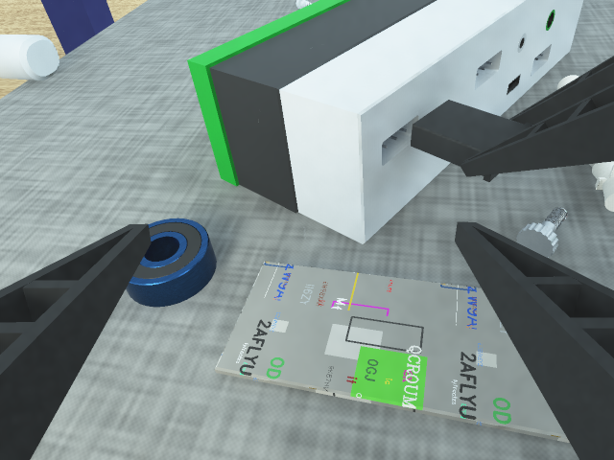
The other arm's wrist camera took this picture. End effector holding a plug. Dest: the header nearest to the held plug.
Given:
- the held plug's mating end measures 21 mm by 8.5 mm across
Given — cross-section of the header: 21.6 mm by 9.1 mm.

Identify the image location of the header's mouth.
(400, 140)

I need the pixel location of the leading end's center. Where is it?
(429, 122)

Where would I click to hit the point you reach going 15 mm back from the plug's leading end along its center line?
(470, 137)

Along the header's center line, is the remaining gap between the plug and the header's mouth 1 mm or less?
no

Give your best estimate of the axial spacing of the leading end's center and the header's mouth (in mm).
5.5

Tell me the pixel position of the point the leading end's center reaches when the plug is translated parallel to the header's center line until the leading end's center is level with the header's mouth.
(415, 118)

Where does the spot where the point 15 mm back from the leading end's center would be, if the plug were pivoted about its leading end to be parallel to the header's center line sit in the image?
(471, 134)

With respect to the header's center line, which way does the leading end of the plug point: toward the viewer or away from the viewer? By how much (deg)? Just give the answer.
1 degree away

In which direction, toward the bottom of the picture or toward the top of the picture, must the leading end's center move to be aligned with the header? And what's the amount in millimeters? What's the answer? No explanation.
8.2 mm down

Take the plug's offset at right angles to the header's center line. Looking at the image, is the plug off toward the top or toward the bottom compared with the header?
It's off toward the top of the image.

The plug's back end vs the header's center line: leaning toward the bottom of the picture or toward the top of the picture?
down

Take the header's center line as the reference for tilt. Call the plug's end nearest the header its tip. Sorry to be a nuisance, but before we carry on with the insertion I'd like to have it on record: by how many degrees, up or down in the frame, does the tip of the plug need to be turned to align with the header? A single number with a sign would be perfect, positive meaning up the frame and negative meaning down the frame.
-4°

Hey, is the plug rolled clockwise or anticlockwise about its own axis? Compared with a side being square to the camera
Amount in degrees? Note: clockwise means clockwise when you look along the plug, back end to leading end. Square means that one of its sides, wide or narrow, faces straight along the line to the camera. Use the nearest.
34 degrees anticlockwise

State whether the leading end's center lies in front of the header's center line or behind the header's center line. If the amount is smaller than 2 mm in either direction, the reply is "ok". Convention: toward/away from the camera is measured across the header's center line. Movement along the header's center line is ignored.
behind

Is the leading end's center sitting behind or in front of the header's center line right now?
behind
